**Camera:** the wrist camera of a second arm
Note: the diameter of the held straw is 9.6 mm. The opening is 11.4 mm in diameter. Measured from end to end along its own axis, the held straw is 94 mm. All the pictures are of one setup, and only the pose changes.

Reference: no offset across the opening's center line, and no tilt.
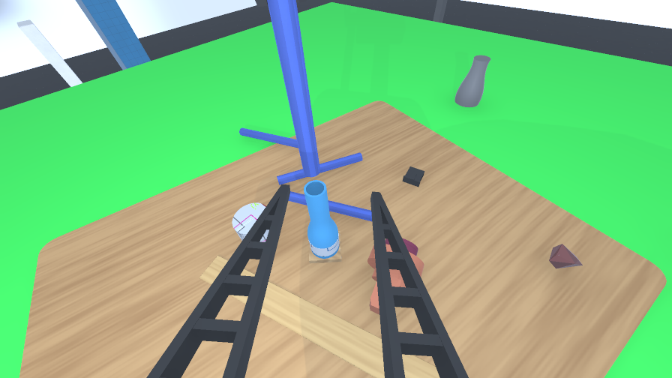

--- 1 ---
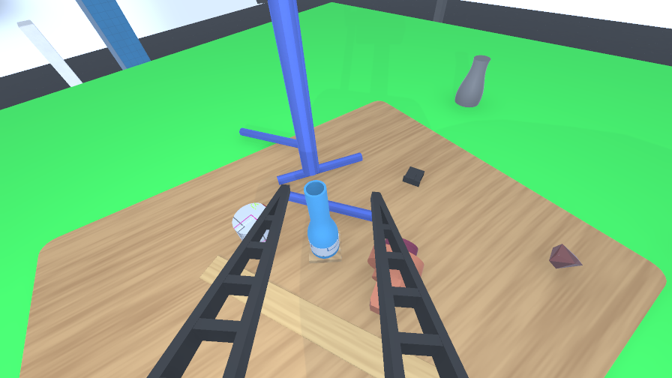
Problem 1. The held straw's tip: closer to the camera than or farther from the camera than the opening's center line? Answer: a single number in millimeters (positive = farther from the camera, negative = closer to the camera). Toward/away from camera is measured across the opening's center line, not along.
0.4

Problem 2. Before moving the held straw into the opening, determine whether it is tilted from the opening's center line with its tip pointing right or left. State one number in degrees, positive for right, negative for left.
0

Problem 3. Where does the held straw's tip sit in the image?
(311, 169)

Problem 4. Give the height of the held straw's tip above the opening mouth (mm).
15.7

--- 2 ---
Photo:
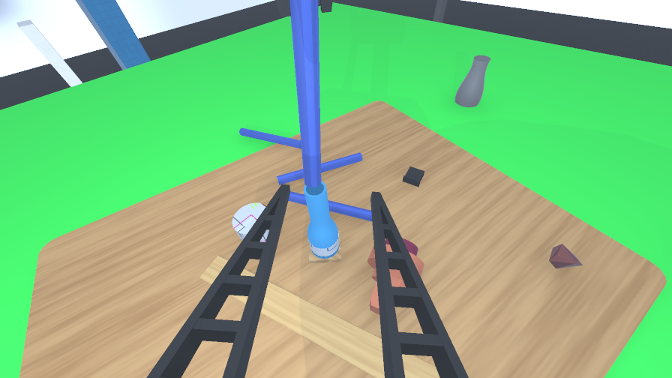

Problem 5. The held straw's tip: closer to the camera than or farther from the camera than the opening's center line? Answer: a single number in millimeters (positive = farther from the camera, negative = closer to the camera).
-5.8

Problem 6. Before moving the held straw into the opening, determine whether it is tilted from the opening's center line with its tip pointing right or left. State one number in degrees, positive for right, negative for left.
-5

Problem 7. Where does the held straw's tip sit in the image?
(312, 181)

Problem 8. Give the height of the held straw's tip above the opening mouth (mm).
12.4

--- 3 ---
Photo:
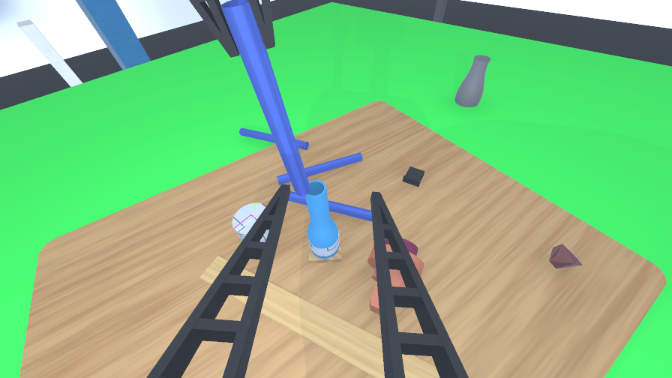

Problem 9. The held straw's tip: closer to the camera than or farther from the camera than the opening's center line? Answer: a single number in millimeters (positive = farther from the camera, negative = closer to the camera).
-1.8

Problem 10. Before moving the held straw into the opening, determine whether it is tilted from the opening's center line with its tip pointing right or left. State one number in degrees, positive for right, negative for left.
4

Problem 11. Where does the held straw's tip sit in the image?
(302, 189)

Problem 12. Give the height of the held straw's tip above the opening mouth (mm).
3.0

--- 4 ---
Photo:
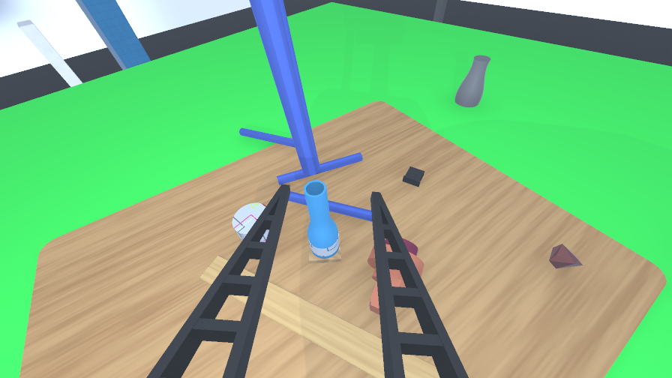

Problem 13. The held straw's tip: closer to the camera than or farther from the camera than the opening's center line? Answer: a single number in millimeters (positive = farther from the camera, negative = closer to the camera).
-5.8

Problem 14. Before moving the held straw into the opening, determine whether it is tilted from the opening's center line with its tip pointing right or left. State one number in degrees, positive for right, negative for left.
3

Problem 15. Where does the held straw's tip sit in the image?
(311, 168)

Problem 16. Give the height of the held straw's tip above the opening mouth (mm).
22.6
